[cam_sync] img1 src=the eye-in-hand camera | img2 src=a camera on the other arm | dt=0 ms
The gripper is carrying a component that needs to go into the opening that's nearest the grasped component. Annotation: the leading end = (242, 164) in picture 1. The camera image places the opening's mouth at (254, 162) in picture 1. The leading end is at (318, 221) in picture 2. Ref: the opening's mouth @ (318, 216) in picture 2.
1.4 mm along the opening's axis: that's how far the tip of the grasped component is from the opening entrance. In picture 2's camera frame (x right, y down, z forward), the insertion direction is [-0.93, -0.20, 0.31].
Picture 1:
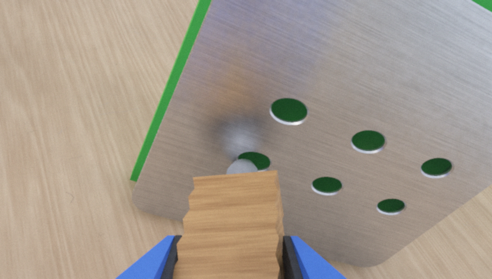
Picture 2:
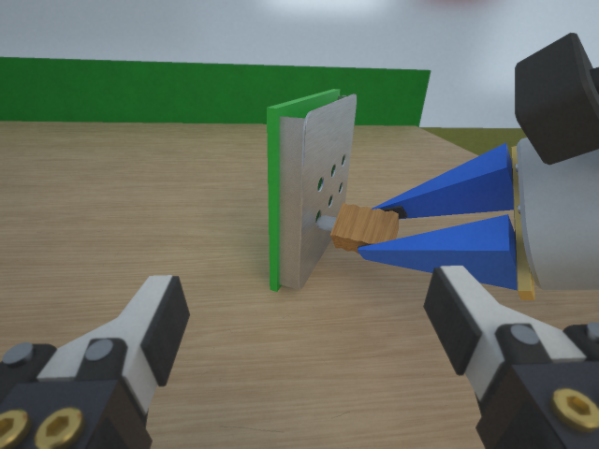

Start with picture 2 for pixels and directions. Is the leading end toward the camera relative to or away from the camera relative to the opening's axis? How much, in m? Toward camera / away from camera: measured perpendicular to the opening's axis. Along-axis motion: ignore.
0.003 m toward

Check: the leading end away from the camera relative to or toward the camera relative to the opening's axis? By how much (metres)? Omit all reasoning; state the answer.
0.003 m toward

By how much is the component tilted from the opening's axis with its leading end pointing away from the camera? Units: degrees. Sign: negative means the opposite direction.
6

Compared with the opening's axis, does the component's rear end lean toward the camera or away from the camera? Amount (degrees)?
6° toward

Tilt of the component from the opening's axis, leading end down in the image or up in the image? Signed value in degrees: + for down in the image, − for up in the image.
0

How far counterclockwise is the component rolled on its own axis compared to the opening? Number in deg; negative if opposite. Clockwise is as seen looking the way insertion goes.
35

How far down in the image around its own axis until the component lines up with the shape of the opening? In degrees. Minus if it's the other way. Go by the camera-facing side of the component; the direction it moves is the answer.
-35

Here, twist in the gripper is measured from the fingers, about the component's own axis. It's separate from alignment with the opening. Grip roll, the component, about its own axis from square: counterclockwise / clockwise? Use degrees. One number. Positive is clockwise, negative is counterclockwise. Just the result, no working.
-11
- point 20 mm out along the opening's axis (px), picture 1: (255, 198)
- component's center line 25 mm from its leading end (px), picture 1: (238, 207)
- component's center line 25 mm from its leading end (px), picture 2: (345, 227)
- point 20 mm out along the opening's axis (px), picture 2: (340, 221)
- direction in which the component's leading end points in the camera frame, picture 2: [-0.89, -0.20, 0.41]
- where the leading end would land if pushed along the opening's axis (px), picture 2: (316, 221)
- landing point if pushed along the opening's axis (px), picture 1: (242, 162)

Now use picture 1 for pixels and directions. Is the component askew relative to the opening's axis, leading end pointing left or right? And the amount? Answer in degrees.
4° right

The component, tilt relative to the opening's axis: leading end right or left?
right
